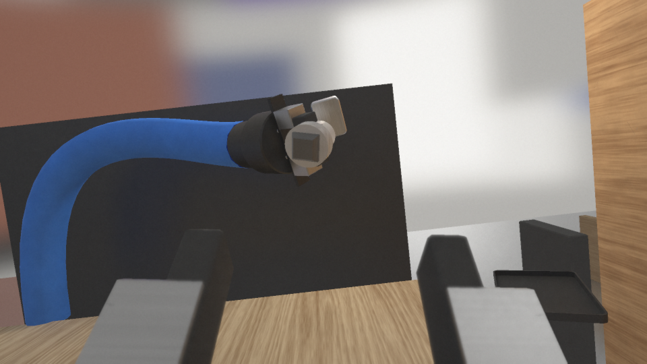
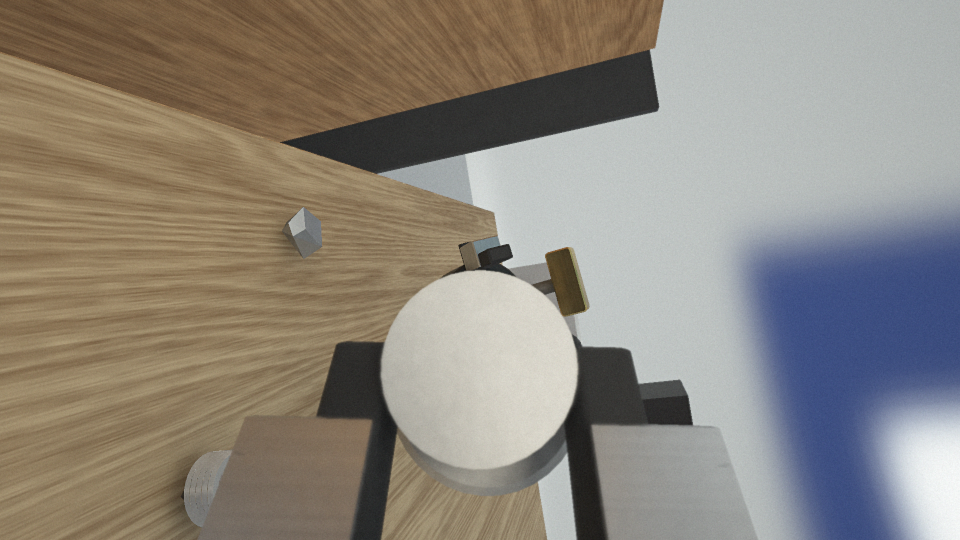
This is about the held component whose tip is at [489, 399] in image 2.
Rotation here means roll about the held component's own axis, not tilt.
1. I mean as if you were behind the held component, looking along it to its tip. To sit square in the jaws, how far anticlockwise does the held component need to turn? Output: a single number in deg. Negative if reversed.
-18.5
